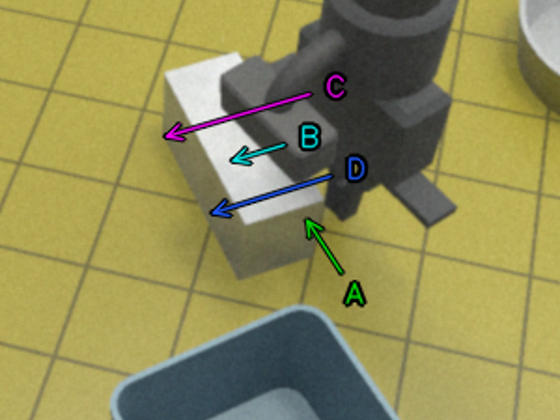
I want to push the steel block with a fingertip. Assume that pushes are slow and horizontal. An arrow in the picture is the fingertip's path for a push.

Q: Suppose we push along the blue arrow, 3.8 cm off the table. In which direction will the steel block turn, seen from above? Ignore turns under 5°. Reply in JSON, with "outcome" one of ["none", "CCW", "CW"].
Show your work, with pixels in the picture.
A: The push goes from (330, 176) to (213, 212).
In the picture, it goes mostly left.
The center of mass is at (237, 164). Projected to the push's height, it's at (239, 151).
The push's line passes below the center of mass.
Pushing left, below the center of mass, turns it clockwise.
Answer: {"outcome": "CW"}
